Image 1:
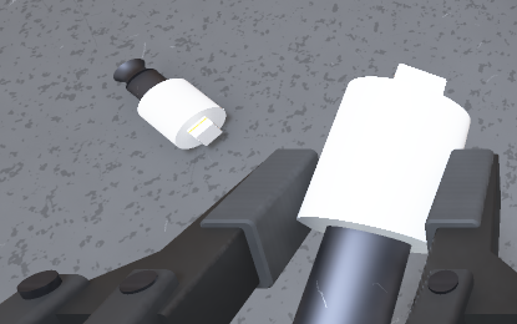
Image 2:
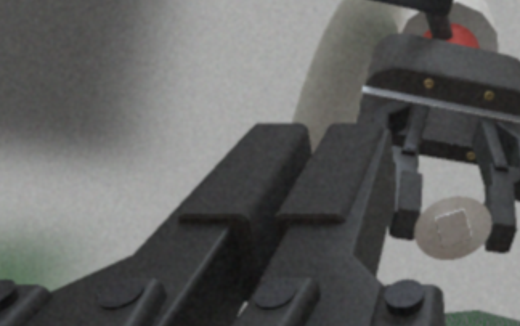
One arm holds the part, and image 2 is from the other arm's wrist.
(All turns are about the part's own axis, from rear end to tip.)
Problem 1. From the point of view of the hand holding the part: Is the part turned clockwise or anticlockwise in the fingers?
clockwise
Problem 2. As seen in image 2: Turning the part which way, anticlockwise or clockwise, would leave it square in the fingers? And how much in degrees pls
26° clockwise
